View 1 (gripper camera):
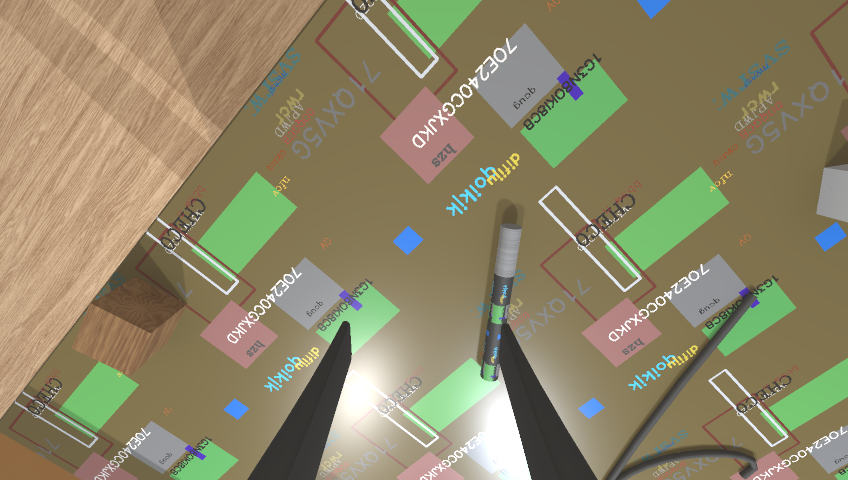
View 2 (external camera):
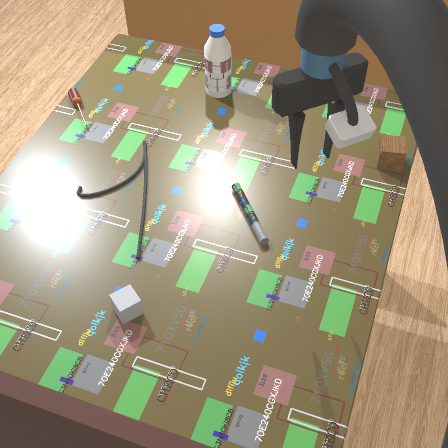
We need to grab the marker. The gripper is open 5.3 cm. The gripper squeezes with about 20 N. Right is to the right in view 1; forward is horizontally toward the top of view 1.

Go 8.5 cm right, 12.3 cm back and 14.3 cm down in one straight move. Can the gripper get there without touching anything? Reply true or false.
true
